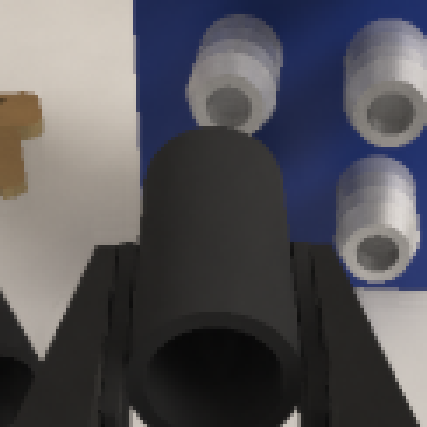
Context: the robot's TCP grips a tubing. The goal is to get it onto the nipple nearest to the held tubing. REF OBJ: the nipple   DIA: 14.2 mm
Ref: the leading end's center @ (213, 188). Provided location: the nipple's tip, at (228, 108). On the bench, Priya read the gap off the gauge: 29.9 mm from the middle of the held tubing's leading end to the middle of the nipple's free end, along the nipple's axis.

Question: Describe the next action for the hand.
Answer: Swing the tubing's tail end 6° left, pivoting on its leading end. Shift the tubing 2.0 mm to the far side. Then push it straight on.
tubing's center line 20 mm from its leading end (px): (214, 272)
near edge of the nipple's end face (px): (236, 75)
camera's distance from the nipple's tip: 17.8 cm
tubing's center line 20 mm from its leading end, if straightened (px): (196, 268)
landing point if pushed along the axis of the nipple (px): (233, 97)
